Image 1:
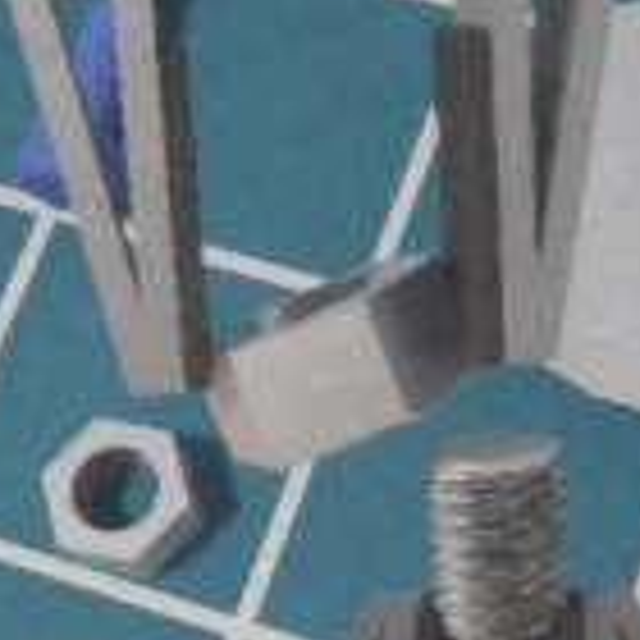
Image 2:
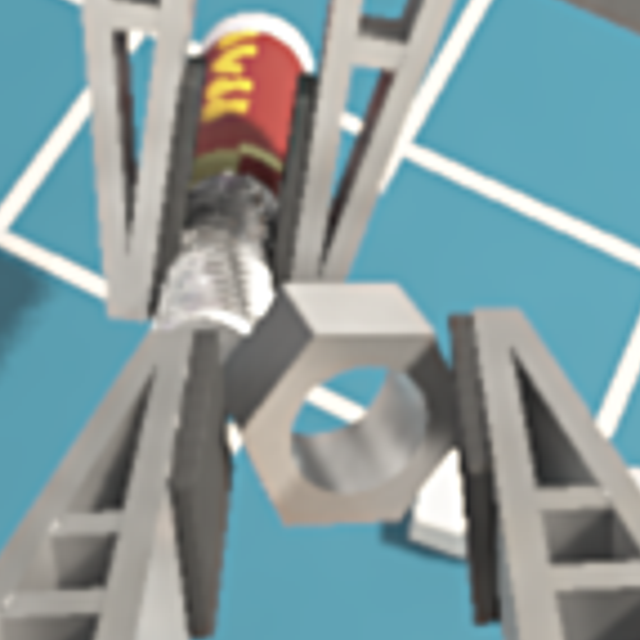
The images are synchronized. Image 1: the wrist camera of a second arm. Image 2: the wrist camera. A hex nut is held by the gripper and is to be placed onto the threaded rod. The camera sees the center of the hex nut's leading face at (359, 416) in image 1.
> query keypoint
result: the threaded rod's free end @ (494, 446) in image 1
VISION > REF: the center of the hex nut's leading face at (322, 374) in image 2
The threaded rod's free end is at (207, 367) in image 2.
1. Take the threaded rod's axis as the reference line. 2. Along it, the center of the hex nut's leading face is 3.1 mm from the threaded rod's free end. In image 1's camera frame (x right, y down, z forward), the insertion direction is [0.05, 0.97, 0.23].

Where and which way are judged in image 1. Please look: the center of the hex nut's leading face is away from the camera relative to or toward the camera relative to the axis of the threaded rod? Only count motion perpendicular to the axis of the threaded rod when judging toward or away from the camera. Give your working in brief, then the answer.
Image 1: leading end at (359, 416), threaded rod at (494, 446)
Image 2: leading end at (322, 374), threaded rod at (207, 367)
Let g be the gap along the axis, d the offset away from image 1's camera, and s the offset to the right in image 1
s ≈ -9.2 mm
In image 1 it looks 2.5 mm out along the axis: 0.97 g + 0.25 d + 0.01 s = 2.5
In image 2 it looks -0.8 mm out along the axis: 0.48 g + 0.87 d + 0.08 s = -0.8
Solving: g = 3.1 mm, d = -1.8 mm
So: toward
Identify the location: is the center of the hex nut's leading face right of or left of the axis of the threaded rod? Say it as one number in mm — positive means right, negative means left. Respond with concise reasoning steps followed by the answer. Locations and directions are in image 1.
Leading end at (359, 416), threaded rod at (494, 446)
Gap along the axis ≈ 3.1 mm
Pushed straight on, it lands at (362, 460)
Its miss has a component of 132.9 px left
Scale that way ≈ 14.41 px/mm
Offset = 132.9 / 14.41 = 9.2 mm
So: -9.2
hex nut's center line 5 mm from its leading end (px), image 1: (330, 350)
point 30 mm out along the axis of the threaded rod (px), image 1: (473, 7)
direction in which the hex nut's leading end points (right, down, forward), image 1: [0.38, 0.90, 0.21]
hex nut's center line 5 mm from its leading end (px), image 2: (343, 406)
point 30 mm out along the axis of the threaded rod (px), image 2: (172, 591)
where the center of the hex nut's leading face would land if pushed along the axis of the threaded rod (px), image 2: (323, 355)
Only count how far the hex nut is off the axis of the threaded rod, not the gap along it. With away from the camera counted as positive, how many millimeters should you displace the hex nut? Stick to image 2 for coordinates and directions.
2.0 mm
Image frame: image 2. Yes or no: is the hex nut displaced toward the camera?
Yes
